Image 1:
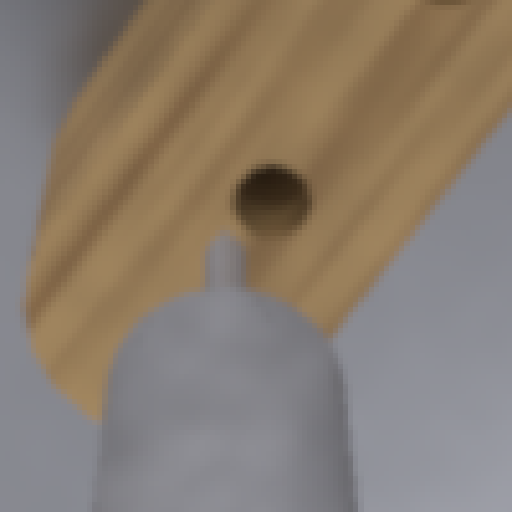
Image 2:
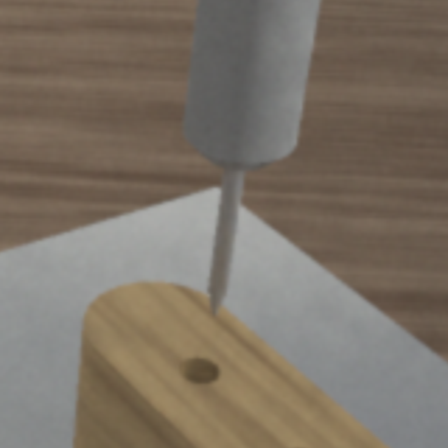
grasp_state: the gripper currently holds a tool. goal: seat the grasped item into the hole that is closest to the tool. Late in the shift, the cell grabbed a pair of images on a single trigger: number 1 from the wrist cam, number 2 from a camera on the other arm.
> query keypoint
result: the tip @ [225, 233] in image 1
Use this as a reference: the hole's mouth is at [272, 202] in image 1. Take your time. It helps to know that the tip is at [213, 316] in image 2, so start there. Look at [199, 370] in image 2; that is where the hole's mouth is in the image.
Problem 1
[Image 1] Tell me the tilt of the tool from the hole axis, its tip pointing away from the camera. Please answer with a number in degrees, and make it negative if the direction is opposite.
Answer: 0
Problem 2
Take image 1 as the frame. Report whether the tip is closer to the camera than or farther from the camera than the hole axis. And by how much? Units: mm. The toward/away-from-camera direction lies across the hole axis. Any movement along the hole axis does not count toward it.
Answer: 0 mm
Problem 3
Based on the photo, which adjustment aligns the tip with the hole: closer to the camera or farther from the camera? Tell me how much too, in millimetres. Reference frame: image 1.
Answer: 0 mm
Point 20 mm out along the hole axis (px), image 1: [279, 353]
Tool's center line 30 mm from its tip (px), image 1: [225, 501]
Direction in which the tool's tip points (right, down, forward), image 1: [0.00, -0.39, 0.92]
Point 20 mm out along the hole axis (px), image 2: [223, 196]
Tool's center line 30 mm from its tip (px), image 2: [253, 35]
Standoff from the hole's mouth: 5 mm
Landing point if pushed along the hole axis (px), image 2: [208, 357]
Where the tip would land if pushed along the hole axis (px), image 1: [225, 199]
